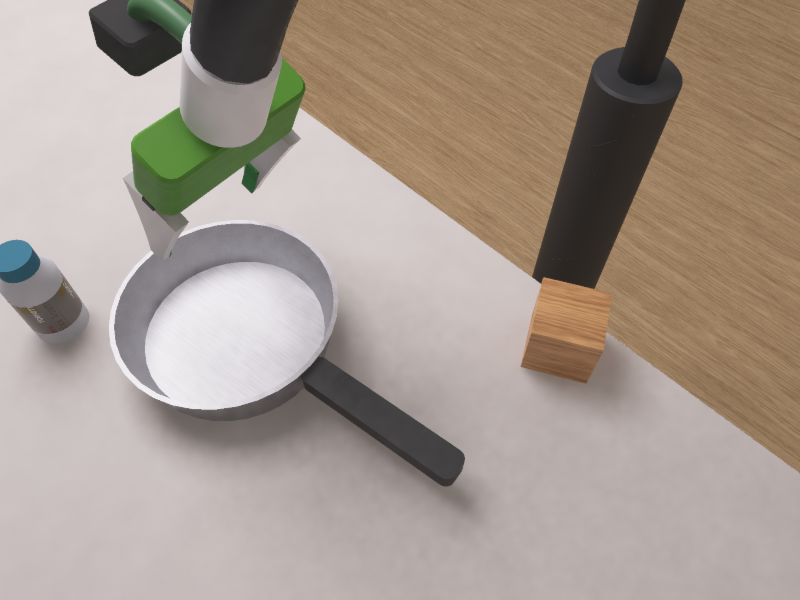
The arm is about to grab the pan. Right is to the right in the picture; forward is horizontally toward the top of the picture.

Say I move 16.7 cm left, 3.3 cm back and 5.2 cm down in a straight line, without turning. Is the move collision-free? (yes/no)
no
